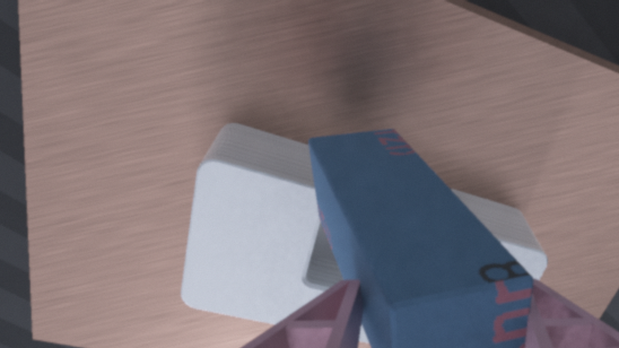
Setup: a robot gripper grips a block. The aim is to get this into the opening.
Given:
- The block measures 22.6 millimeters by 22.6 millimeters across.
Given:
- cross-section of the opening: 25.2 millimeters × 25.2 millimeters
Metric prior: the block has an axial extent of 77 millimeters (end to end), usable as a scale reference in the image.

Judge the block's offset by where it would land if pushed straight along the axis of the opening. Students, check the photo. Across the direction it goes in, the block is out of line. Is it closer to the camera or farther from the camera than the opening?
Closer
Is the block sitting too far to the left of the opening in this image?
No
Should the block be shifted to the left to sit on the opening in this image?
Yes
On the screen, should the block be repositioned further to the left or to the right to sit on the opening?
It should be repositioned further to the left.
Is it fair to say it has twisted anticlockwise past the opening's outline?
Yes
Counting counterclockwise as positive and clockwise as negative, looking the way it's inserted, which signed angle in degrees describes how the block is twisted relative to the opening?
21°
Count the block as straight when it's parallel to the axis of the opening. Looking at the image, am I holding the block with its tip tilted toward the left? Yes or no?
Yes
